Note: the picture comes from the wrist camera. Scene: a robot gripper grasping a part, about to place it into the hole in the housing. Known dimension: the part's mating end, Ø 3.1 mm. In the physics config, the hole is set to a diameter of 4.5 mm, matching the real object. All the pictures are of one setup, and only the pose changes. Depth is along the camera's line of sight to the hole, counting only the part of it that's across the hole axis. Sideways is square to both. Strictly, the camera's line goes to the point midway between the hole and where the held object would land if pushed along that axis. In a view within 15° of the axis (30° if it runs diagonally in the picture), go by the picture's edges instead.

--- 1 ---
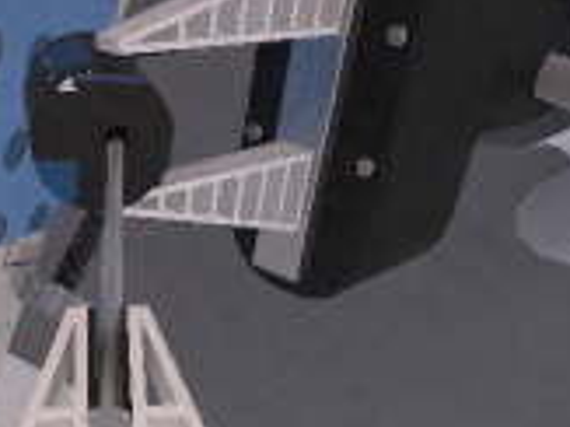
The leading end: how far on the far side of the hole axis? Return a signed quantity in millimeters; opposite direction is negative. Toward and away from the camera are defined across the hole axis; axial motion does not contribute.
-0.4

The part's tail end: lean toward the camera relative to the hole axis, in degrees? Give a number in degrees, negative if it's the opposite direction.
-6

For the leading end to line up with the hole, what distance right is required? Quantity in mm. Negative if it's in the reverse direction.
0.1

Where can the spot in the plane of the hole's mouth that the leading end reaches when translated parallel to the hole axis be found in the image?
[115, 136]

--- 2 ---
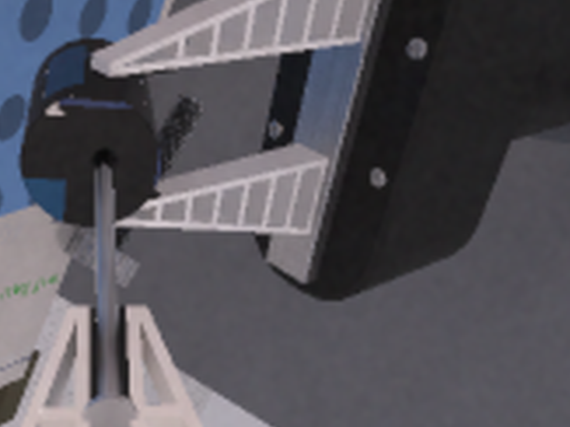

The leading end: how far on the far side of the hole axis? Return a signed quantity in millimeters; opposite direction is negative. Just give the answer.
0.0

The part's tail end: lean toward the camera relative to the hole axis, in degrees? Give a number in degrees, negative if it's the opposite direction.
0

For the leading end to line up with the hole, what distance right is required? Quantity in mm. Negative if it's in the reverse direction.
0.0

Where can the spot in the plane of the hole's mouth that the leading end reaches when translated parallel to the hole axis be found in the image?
[103, 160]

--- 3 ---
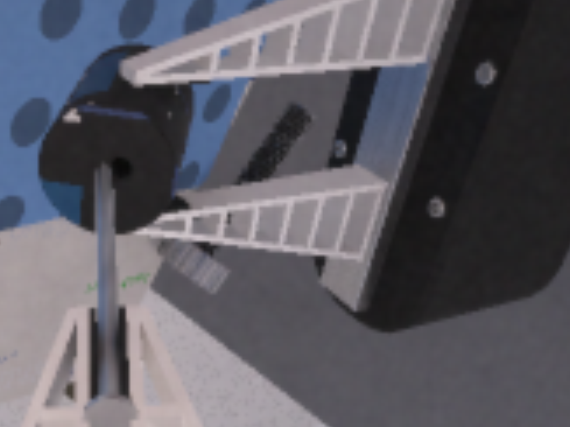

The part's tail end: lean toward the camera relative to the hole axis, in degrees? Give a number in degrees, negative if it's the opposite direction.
4

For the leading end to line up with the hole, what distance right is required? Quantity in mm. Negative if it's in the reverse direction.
3.5

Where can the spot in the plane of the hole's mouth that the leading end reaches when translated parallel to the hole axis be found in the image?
[104, 163]

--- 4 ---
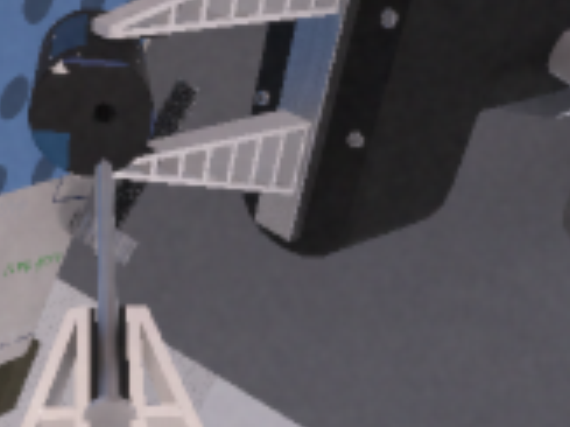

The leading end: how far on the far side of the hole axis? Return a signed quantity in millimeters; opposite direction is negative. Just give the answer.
0.0

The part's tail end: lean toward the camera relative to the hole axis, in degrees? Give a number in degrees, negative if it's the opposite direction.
-1

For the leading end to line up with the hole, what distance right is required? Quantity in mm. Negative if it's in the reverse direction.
0.1

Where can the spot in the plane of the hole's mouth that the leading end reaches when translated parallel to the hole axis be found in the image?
[103, 114]

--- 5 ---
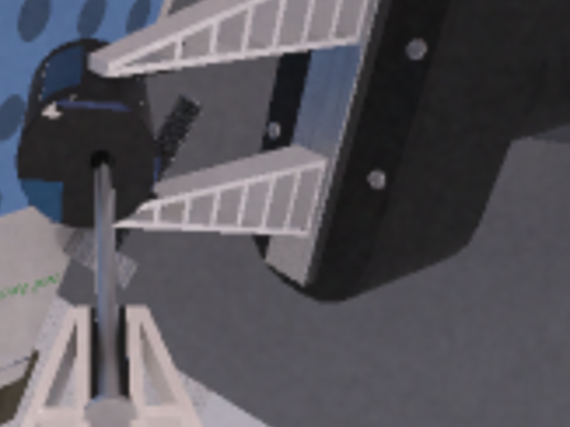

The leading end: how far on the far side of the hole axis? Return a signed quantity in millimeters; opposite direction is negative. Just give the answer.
0.2

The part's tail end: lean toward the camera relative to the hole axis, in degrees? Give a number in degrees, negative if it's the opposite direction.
0

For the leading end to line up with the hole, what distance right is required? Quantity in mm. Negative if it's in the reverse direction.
-0.6

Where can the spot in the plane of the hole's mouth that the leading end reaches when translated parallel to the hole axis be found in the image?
[103, 163]

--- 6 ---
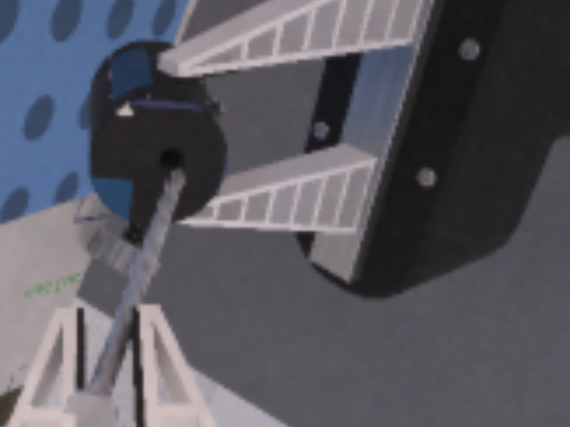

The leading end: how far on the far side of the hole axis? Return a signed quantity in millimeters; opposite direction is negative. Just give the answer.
-0.3

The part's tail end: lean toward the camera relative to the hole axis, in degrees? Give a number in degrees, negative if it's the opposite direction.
4

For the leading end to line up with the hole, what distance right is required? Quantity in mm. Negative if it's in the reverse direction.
-1.3

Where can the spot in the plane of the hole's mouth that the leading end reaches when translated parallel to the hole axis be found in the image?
[177, 157]

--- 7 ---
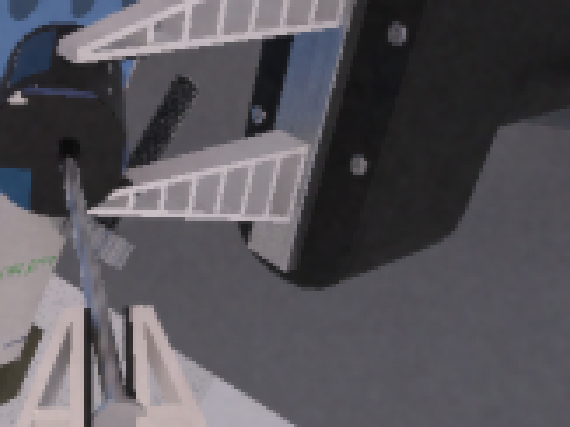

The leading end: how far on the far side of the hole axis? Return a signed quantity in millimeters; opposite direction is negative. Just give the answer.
1.4

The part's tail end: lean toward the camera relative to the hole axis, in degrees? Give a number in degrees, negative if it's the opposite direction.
1

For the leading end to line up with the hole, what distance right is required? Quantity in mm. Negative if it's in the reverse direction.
0.2

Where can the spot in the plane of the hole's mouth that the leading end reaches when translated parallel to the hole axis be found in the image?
[67, 155]

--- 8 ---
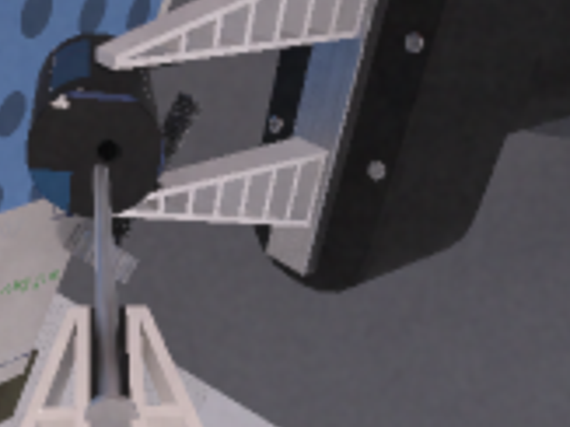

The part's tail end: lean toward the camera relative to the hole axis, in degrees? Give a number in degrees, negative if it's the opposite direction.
0

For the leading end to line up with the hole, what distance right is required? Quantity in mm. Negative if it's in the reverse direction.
1.7

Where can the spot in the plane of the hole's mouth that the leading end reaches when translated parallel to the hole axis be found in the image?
[100, 152]
